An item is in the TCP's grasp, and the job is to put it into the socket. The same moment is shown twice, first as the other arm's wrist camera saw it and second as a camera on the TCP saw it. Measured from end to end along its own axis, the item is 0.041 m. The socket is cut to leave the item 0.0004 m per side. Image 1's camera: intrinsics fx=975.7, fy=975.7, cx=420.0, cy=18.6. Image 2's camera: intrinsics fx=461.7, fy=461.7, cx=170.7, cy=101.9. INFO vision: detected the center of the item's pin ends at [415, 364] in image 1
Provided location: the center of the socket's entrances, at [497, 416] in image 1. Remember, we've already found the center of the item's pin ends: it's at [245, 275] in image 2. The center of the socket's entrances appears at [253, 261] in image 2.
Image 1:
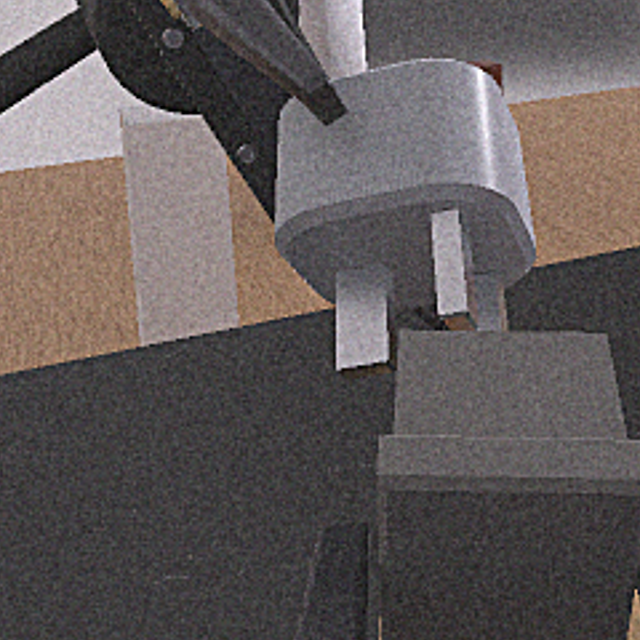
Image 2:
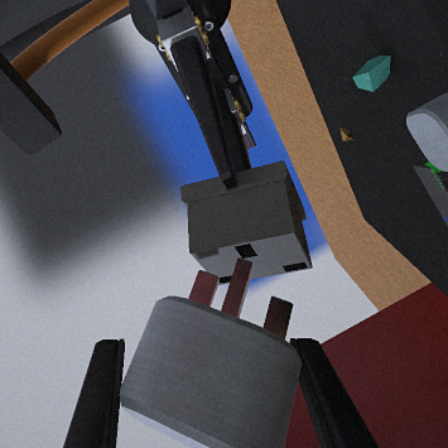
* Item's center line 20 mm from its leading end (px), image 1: [408, 238]
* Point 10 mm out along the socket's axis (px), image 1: [494, 360]
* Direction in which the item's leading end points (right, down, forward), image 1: [0.06, 0.77, -0.64]
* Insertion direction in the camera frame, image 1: [-0.02, 0.45, -0.89]
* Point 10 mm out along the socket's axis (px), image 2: [257, 294]
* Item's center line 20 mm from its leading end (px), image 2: [222, 349]
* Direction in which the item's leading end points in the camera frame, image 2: [0.38, -0.72, 0.58]
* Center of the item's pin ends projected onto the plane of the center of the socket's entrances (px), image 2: [241, 246]
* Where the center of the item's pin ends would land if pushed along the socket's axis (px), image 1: [414, 413]
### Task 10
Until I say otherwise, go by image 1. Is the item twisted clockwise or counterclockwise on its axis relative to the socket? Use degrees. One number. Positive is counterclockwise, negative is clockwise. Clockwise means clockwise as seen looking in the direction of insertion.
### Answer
-17
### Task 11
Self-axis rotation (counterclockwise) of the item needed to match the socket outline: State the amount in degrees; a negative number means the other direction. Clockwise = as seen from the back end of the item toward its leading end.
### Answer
+17
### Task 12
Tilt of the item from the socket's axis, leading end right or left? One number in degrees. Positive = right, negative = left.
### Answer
+4
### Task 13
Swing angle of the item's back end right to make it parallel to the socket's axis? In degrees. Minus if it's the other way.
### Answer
+4
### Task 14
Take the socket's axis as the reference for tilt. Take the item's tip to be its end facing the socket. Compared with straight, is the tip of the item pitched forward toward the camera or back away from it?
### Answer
The tip is pitched back away from the camera.
